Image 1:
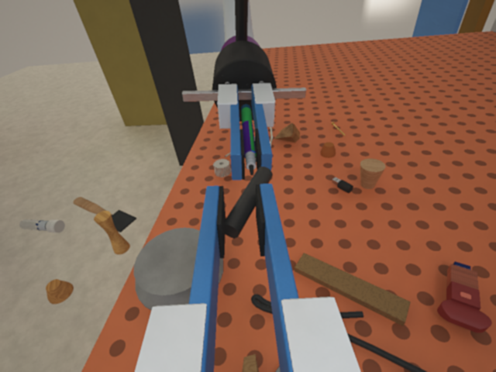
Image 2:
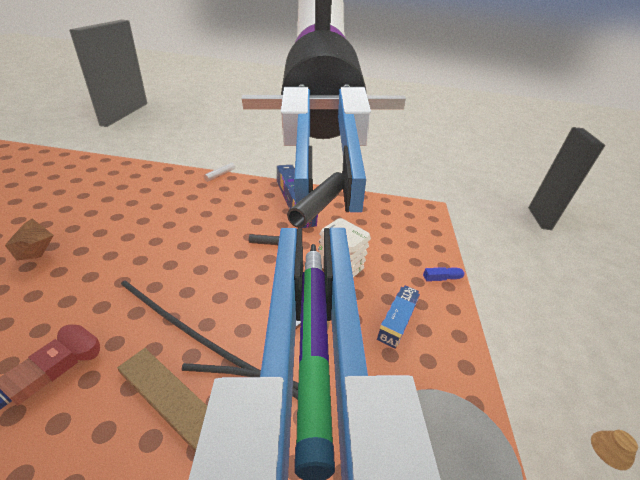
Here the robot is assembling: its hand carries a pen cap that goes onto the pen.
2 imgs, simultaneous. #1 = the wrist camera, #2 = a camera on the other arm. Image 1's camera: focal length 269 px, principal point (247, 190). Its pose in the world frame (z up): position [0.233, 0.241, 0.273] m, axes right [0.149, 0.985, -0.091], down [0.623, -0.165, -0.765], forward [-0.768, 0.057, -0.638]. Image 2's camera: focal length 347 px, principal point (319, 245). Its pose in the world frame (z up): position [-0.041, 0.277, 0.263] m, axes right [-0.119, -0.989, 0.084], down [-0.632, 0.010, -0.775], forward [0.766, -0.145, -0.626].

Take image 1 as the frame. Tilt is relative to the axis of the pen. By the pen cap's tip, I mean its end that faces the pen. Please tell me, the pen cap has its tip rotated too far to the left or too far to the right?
Too far to the right.
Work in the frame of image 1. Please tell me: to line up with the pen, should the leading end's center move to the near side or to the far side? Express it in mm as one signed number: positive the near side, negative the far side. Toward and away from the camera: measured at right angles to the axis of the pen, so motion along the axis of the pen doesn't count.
-8.3
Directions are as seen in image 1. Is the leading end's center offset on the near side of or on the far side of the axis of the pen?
near side
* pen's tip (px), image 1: (251, 174)
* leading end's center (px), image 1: (265, 172)
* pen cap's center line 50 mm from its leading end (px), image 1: (230, 230)
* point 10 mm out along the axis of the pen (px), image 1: (252, 184)
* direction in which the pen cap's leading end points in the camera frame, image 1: [0.41, -0.65, 0.64]
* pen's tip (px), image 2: (313, 245)
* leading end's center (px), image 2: (296, 218)
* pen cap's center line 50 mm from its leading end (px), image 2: (338, 181)
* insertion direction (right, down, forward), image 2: [0.02, 0.57, -0.82]
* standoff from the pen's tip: 9.8 mm
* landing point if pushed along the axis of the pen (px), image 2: (295, 229)
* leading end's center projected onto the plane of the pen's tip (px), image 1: (263, 163)
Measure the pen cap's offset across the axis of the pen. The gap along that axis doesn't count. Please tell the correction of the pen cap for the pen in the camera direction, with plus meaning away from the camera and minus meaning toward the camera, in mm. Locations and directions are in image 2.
+8.9 mm
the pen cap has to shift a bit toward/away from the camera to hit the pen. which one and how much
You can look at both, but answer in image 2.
away, 8.9 mm
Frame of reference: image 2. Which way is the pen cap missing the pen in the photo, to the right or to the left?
It's missing it to the left.
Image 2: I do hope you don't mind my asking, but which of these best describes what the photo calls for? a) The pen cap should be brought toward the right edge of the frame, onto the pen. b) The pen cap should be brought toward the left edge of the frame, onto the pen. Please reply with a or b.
a
